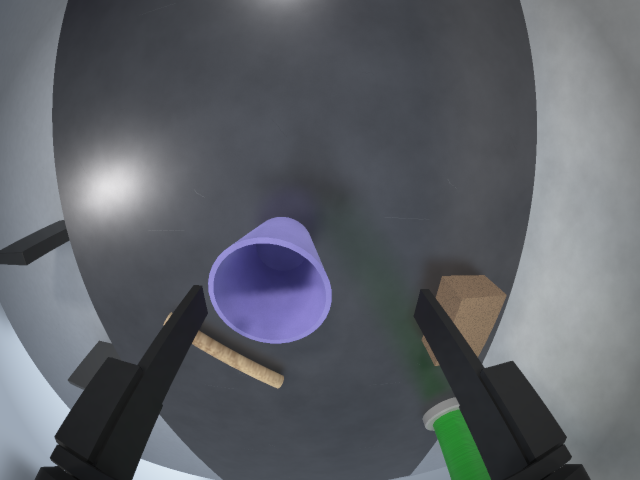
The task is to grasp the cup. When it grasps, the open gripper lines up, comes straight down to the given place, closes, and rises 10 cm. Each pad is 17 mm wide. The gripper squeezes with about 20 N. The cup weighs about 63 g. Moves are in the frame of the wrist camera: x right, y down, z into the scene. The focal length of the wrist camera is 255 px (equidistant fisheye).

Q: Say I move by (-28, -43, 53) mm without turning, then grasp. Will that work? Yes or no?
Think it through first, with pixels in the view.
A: Open fingertips: (201, 221) and (350, 223)
Their height above the table: 53 mm
Way in: clear.
The fingers overlap it by 34 mm from their tips.
They meet a corner or a slope.
That's too steep for friction to hold.
Answer: No

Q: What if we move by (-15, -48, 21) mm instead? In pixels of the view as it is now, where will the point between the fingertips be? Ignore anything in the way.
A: (285, 209)

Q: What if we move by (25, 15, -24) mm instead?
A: (372, 353)
